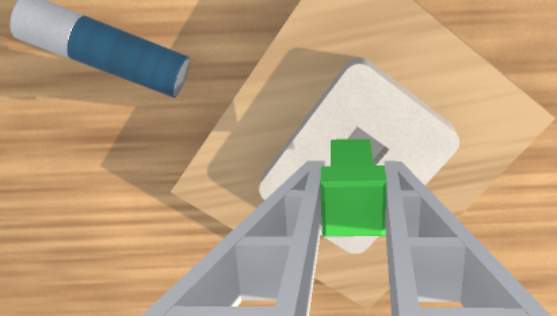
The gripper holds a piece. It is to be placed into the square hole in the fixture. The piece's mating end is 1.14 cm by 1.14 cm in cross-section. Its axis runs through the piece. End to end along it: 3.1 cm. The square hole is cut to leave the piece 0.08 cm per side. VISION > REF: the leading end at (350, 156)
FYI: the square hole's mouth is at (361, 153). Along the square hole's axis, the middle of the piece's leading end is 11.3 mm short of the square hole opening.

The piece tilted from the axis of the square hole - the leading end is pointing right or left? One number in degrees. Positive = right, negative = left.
-1
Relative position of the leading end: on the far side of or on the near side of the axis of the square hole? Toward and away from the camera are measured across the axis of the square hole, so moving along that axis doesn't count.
near side
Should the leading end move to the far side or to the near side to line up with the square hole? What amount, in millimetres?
far side, 3.8 mm
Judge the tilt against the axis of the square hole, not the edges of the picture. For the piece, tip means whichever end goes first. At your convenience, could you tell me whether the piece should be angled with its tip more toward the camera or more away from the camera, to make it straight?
Away
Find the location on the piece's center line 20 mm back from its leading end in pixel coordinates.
(352, 190)
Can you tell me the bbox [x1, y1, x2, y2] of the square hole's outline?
[332, 126, 389, 178]
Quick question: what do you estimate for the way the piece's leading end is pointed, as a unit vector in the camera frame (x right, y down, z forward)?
[-0.03, -0.48, 0.88]
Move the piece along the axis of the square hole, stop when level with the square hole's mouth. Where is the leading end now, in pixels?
(350, 142)
